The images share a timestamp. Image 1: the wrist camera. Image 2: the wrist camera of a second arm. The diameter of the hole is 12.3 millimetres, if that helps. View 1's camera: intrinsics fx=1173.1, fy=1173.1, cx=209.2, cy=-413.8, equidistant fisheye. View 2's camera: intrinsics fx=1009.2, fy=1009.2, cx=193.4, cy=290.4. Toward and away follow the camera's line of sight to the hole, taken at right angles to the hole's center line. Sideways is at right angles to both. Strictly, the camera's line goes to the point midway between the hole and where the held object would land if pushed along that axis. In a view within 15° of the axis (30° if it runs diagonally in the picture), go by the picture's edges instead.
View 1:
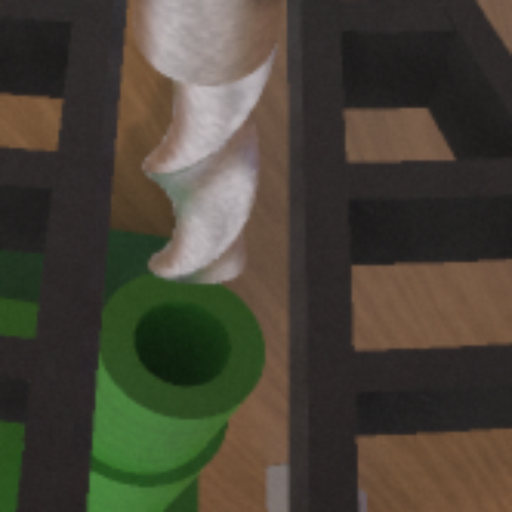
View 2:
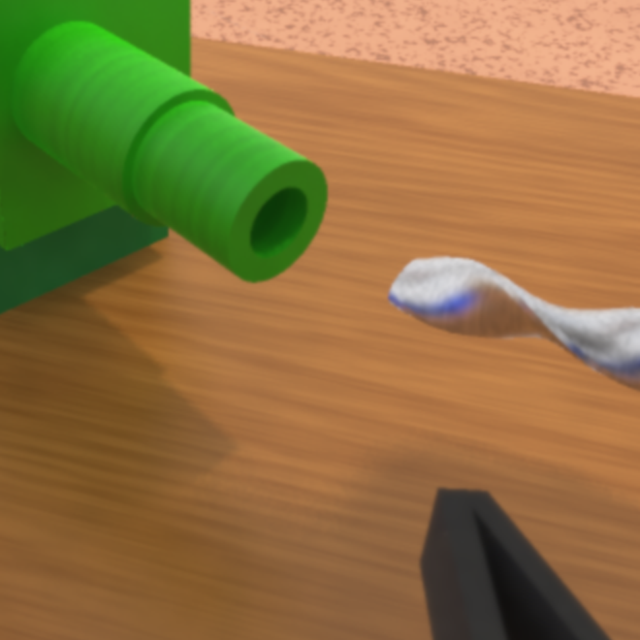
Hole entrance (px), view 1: (182, 343)
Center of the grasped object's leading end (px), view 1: (197, 264)
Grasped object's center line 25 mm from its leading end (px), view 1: (201, 174)
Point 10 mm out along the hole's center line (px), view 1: (203, 311)
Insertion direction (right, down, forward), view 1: [-0.26, 0.84, 0.47]
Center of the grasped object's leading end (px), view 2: (405, 280)
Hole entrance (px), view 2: (279, 222)
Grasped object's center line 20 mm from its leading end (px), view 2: (541, 319)
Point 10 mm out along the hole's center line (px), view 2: (324, 252)
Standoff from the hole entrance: 22.4 mm
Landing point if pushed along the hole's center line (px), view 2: (297, 212)
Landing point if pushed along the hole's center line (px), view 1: (151, 341)
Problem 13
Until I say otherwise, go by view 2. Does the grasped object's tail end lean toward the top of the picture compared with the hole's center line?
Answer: Yes
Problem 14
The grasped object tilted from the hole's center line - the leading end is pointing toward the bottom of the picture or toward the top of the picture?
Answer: Down
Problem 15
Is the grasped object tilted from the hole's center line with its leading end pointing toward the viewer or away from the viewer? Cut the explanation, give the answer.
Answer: Toward
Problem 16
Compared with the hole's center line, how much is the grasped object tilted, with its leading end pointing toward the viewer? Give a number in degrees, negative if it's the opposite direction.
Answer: 5
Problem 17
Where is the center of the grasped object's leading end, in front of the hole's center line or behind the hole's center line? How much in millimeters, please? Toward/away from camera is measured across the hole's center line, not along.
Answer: Behind, 2.7 mm
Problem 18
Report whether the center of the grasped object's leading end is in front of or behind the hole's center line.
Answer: Behind
